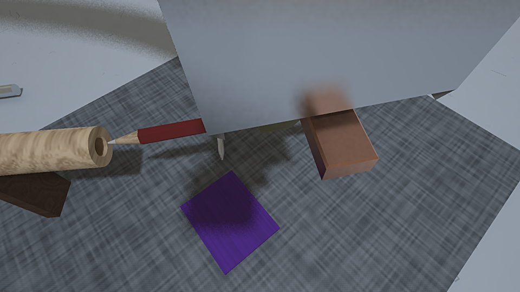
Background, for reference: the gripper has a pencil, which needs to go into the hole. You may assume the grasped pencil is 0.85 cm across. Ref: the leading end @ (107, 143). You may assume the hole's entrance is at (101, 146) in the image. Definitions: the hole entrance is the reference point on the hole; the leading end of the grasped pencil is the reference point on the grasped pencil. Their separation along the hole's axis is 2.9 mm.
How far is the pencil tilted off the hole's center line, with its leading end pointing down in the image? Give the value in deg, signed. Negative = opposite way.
6.1

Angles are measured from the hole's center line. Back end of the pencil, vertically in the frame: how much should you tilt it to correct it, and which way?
6.1°, down

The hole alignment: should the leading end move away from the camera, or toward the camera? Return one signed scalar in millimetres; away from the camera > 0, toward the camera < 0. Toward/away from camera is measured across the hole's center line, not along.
-1

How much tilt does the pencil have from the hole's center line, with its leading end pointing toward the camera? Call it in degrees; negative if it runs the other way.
3.7

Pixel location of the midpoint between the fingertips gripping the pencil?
(271, 116)

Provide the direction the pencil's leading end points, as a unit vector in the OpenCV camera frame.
[-0.98, 0.19, -0.09]

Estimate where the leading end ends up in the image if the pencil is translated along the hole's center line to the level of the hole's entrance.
(102, 143)
